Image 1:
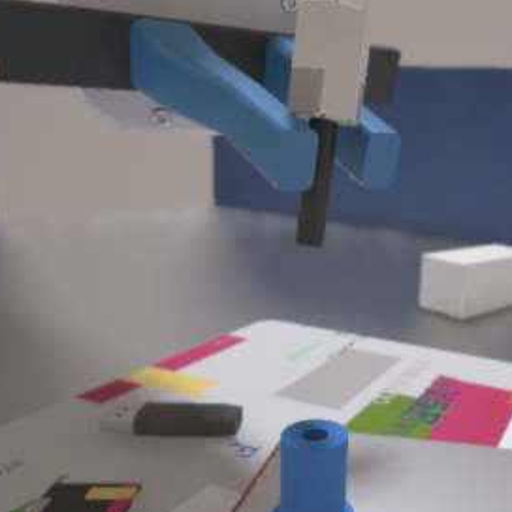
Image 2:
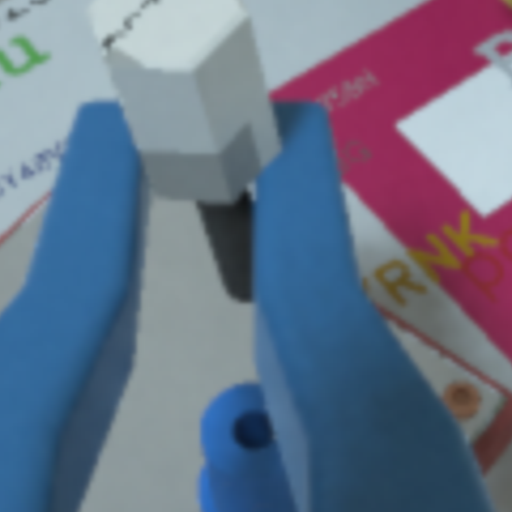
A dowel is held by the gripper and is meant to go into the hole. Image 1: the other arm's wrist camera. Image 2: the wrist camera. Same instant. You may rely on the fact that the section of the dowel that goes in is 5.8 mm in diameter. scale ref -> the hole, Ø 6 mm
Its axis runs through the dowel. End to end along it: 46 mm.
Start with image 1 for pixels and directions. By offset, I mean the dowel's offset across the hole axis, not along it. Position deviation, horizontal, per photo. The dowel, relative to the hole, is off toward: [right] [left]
Left
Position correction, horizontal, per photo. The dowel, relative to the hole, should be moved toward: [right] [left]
Right
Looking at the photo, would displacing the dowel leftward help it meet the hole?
No
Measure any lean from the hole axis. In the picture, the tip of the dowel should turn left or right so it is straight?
right
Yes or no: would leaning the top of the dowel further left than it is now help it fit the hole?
yes
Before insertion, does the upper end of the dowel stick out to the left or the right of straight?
right
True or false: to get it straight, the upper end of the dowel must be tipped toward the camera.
True
